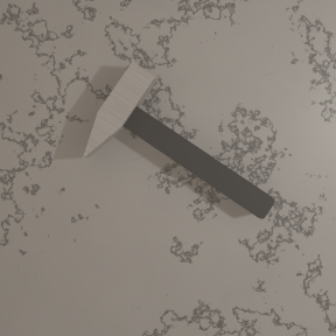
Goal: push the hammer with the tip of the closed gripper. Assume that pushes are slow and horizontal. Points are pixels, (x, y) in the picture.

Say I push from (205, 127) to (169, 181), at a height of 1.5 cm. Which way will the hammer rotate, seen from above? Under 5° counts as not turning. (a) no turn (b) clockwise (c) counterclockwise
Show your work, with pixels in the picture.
In the picture, it goes mostly down.
The center of mass is at (128, 111).
The push's line passes right of the center of mass.
Pushing down, right of the center of mass, turns it clockwise.
Answer: b
